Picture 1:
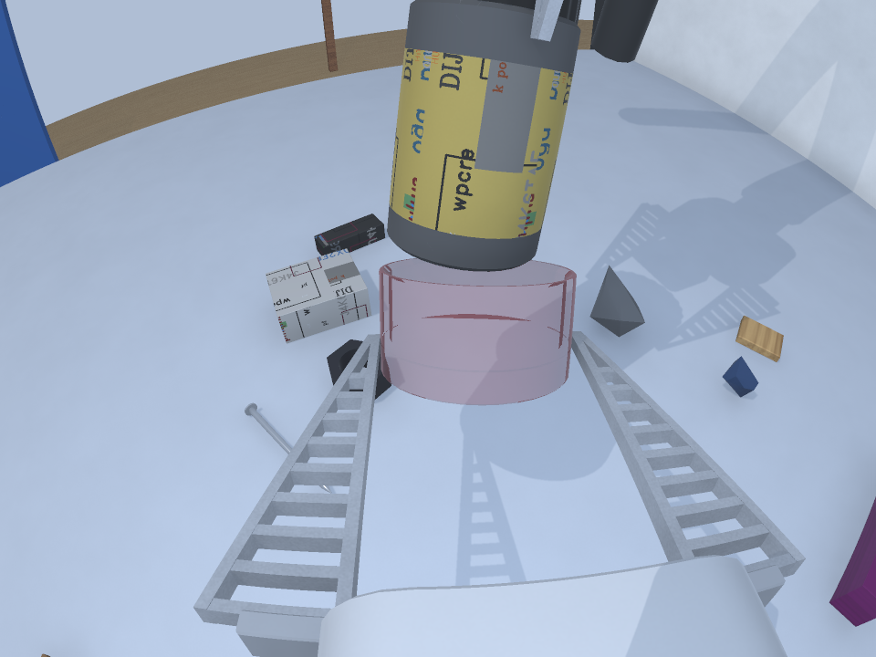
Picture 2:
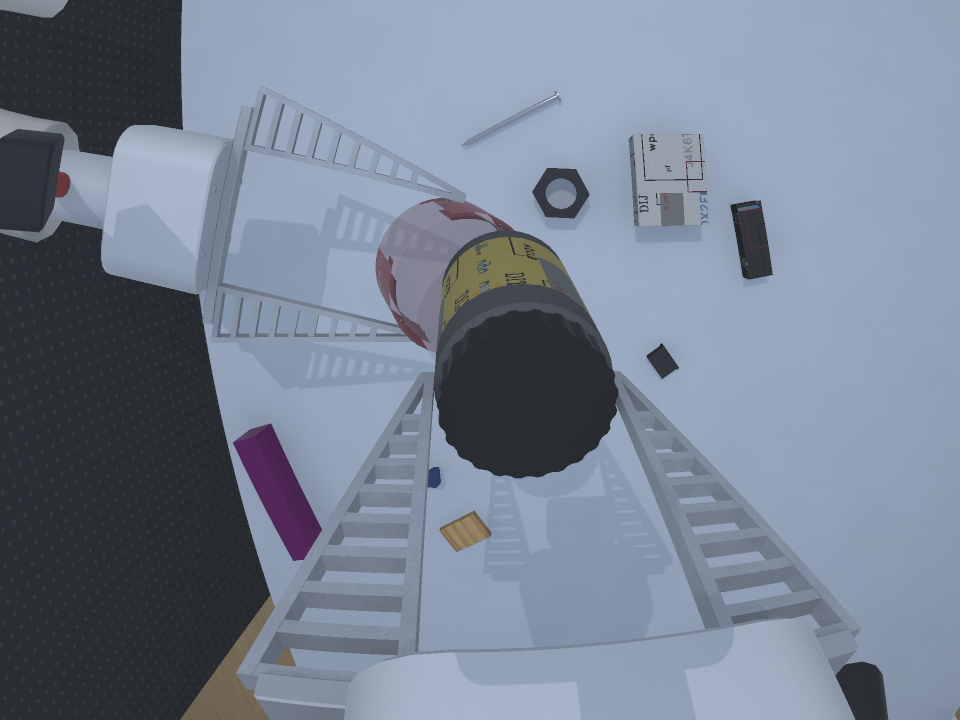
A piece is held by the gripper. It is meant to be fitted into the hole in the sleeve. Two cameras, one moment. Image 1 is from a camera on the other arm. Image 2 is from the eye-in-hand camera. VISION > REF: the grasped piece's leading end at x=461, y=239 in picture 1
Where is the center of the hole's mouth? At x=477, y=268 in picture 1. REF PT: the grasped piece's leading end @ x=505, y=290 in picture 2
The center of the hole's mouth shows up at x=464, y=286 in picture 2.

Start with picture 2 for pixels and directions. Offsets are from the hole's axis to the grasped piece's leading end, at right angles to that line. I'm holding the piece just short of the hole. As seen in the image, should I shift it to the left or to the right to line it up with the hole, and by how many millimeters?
To the left, 18.2 mm

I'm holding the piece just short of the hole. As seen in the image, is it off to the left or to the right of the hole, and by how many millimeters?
To the right, 18.2 mm

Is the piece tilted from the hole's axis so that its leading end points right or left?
right

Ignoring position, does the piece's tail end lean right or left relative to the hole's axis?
left
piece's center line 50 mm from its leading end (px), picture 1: x=479, y=121
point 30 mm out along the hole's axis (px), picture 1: x=479, y=190
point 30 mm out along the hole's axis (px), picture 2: x=485, y=308
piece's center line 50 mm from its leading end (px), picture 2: x=514, y=333
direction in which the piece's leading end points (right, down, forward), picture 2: [-0.03, -0.47, 0.88]
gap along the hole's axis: 9.2 mm
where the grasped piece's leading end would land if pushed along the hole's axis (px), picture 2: x=498, y=284
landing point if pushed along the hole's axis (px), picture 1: x=461, y=261

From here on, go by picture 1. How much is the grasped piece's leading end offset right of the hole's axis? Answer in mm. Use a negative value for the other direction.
-6.7

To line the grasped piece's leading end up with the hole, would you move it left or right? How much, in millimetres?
right, 6.7 mm

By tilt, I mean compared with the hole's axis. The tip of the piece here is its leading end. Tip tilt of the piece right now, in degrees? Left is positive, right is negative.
+8°

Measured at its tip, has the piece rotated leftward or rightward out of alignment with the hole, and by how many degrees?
Leftward, 8°
